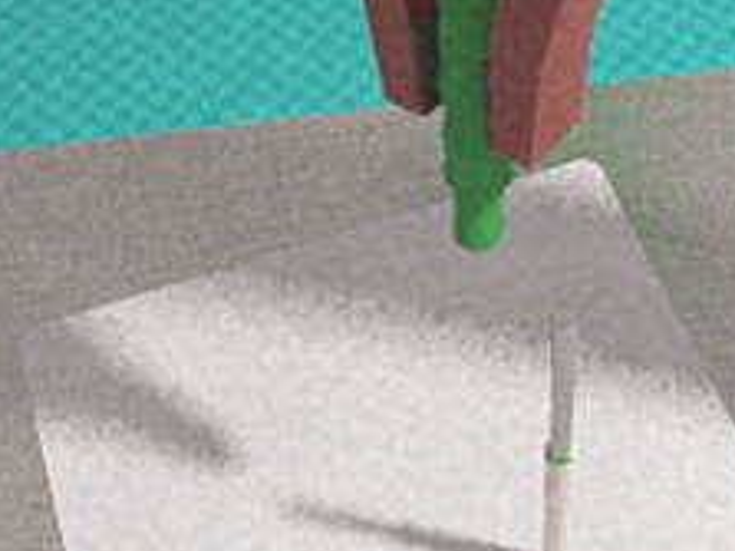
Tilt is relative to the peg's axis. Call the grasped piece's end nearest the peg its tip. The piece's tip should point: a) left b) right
b

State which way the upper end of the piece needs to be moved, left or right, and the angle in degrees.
Left, 3 degrees

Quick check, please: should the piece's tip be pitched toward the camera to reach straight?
No

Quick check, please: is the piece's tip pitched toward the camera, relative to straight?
Yes

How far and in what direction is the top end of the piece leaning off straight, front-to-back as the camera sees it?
12° away from the camera

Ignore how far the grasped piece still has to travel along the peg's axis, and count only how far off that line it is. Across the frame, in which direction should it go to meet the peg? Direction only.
right

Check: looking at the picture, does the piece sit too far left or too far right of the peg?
Too far left

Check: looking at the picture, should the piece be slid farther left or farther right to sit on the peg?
Farther right

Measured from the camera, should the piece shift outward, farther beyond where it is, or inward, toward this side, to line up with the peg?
Inward
